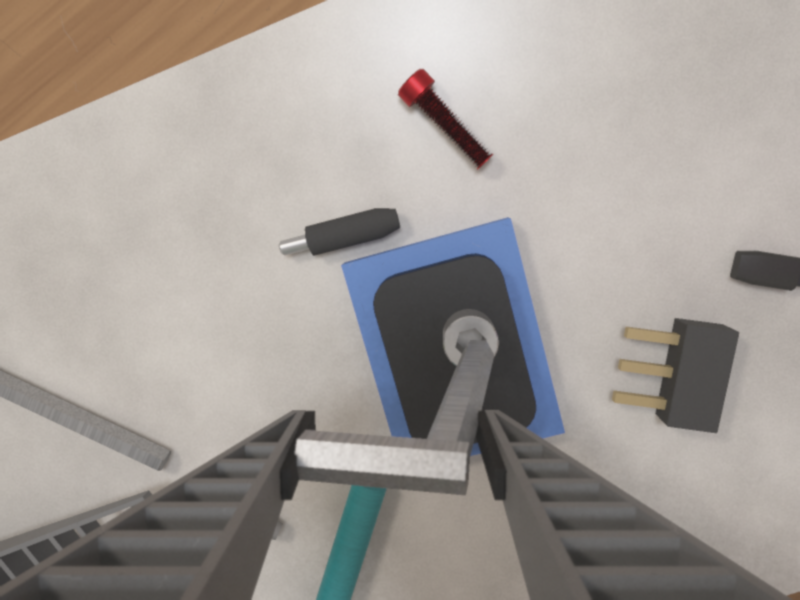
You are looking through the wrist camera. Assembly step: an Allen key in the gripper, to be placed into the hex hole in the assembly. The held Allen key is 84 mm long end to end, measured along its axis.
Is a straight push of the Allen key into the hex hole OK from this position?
Not yet. Tilt the Allen key's back end 9 degrees right, pivoting on its leading end. Turn it 16 degrees counterclockwise, as seen from its back end. Shift the Allen key 1.6 mm left. Then push it straight in.
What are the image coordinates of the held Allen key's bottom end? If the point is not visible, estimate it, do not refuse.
(478, 353)
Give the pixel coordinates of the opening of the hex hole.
(470, 343)
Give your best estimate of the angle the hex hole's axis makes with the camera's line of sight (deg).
14
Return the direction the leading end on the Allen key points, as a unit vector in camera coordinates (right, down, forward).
[0.20, -0.19, 0.96]
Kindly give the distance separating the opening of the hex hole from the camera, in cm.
21.3 cm
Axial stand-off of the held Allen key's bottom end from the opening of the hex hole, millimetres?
Can't tell exactly from nearly end-on: roughly 0 to 15 mm. A side view would help.
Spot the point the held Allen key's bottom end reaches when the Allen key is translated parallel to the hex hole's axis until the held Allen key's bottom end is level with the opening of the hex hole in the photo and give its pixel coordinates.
(475, 343)
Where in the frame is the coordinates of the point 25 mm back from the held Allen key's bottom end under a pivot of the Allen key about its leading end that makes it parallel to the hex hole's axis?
(484, 376)
